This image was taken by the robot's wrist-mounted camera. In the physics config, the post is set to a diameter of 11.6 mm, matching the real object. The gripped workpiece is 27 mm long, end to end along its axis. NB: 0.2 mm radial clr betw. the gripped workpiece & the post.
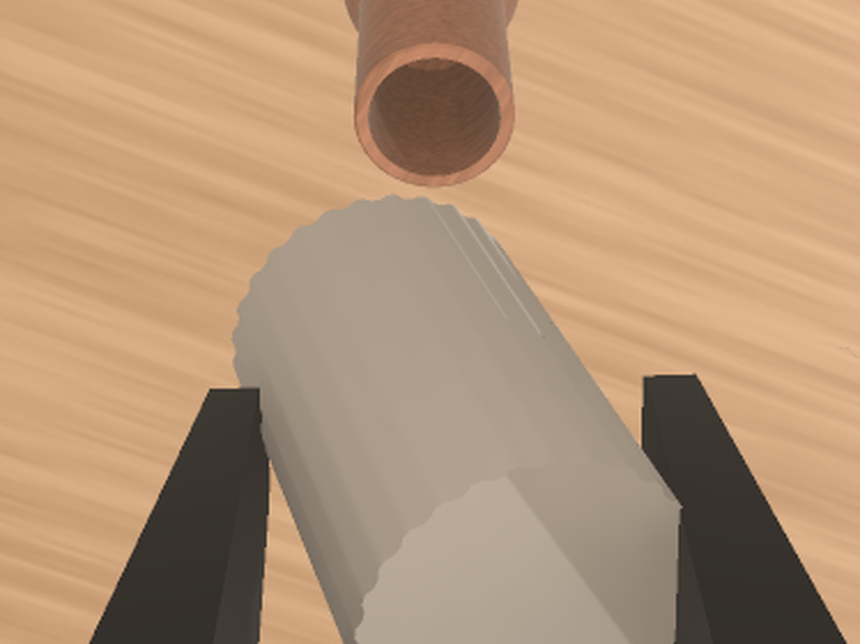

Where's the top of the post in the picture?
[434, 118]
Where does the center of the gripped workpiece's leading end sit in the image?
[376, 326]
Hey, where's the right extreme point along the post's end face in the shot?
[515, 118]
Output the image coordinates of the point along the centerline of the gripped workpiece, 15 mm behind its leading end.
[453, 469]
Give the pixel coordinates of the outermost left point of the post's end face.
[353, 117]
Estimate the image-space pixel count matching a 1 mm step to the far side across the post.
12.4
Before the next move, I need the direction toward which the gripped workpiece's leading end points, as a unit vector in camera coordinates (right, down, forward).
[-0.29, -0.43, 0.86]
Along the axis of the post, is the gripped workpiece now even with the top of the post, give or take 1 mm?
No
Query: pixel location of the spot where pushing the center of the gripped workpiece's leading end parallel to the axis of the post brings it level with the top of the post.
[382, 141]
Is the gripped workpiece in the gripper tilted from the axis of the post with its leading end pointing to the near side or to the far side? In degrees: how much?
0.3° to the far side
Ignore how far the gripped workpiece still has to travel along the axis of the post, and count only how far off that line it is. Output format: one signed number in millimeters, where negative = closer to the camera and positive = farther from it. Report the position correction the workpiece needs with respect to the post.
-2
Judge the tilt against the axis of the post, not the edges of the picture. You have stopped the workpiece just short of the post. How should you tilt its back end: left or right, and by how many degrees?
Left, 17.2°
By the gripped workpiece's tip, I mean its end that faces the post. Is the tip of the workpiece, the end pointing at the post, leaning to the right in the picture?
No
